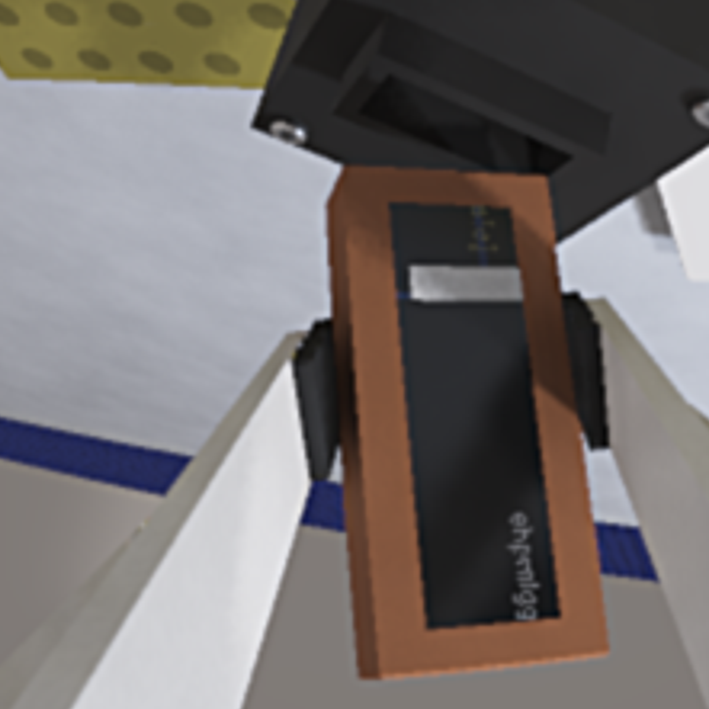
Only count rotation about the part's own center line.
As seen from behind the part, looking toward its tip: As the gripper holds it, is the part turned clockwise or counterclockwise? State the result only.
clockwise
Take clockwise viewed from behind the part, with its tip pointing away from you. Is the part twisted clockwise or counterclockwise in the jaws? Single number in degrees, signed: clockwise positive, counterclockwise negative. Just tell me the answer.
+20.9
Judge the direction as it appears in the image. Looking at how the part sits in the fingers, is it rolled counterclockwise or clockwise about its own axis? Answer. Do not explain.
clockwise
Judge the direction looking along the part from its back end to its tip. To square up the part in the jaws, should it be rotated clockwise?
no
